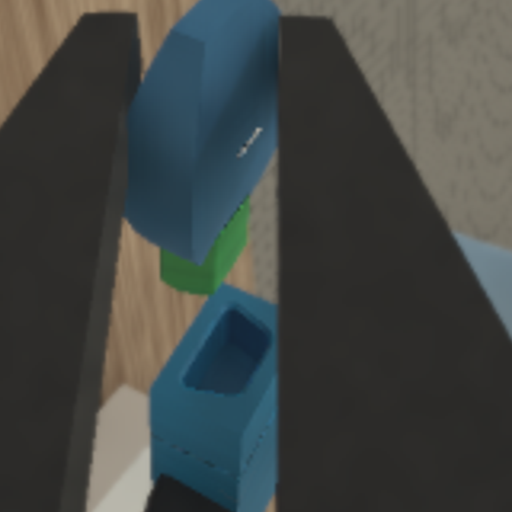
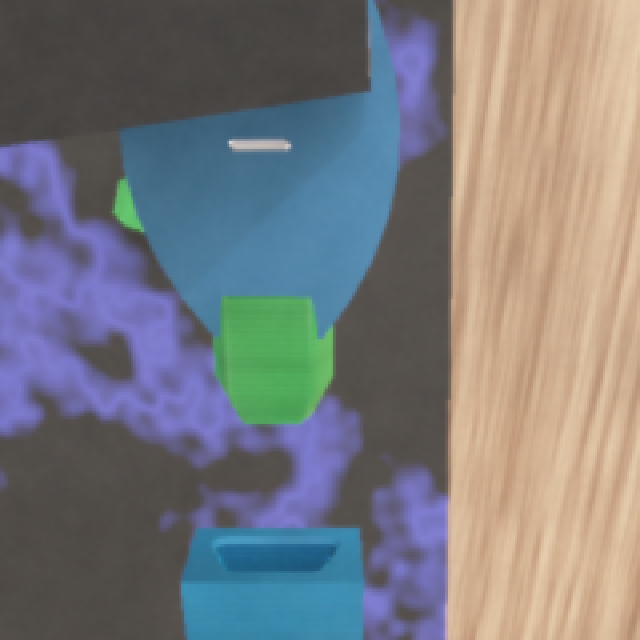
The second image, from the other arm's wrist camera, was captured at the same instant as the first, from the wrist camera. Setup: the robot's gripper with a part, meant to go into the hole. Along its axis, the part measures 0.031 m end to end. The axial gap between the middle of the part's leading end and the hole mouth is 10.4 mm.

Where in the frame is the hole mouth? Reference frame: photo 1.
(230, 352)
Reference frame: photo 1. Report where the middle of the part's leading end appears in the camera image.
(207, 273)
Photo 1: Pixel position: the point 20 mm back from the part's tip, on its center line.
(212, 114)
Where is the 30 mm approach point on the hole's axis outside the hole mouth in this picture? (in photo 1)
(241, 129)
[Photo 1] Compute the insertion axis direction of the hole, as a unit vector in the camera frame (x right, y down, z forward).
[-0.05, 0.79, 0.61]
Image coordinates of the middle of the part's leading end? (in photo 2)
(273, 417)
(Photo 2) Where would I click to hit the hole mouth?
(275, 553)
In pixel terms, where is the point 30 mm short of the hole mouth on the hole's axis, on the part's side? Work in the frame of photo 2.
(260, 125)
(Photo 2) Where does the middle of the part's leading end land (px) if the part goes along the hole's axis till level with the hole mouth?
(277, 539)
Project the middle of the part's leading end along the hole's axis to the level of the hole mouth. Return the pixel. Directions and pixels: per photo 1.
(206, 341)
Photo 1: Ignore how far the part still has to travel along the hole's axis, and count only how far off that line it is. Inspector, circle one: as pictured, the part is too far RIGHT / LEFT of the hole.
Left
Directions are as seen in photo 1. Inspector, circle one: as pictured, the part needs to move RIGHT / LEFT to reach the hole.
Right
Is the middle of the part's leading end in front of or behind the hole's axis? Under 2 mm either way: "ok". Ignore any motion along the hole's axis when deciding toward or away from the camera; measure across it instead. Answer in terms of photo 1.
ok
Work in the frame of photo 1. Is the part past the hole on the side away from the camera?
Yes
